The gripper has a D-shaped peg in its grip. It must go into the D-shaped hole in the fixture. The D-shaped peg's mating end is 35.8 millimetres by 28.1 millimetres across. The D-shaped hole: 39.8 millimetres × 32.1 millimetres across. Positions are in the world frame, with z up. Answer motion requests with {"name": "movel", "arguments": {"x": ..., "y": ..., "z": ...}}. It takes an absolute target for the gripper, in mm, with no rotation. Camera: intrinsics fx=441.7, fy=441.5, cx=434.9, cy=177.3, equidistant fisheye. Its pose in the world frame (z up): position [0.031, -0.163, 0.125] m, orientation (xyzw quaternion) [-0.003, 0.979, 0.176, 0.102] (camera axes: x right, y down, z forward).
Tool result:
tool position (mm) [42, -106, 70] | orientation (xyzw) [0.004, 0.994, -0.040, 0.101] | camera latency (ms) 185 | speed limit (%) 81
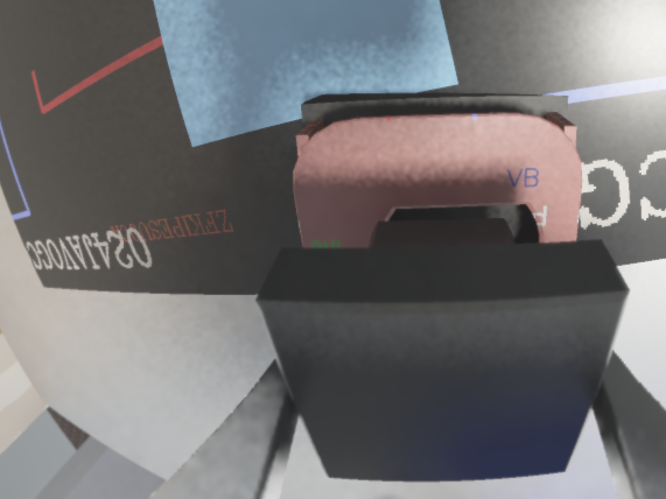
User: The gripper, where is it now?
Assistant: [42, -106, 70]
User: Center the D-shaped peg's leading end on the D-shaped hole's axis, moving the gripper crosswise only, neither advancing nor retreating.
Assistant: {"name": "movel", "arguments": {"x": 37, "y": -106, "z": 69}}
